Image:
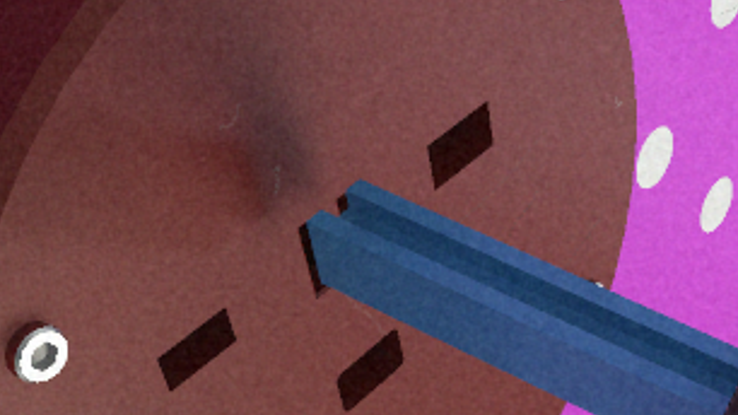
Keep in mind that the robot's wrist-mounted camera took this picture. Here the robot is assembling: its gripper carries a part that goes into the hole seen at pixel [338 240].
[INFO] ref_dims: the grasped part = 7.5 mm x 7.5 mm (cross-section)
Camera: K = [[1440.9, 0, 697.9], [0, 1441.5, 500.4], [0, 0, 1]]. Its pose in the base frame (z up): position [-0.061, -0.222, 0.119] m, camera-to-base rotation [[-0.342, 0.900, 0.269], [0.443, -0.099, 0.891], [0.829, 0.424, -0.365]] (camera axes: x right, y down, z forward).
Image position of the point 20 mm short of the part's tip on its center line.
(509, 309)
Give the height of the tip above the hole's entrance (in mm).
5.7
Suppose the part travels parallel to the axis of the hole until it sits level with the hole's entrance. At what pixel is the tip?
(296, 210)
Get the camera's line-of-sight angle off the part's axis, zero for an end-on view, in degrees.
54.0
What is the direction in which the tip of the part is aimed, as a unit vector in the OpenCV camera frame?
[-0.85, -0.42, 0.33]
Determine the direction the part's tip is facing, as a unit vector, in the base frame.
[0.00, -0.04, -1.00]
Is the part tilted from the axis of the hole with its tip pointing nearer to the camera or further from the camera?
Nearer
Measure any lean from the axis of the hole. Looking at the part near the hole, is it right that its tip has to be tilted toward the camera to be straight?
No
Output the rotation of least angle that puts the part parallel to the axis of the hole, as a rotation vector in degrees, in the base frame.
[2, 0, 0]
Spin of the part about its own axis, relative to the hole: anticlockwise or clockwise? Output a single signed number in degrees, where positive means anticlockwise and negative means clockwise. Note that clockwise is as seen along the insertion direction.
0.0
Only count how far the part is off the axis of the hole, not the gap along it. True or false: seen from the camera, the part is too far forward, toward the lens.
True
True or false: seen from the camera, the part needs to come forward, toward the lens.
False
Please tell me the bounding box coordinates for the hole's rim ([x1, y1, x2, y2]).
[302, 189, 373, 291]
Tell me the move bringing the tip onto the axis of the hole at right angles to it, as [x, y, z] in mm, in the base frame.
[2.6, 7.2, 0.0]
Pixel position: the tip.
(340, 231)
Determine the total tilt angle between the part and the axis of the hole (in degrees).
2.5
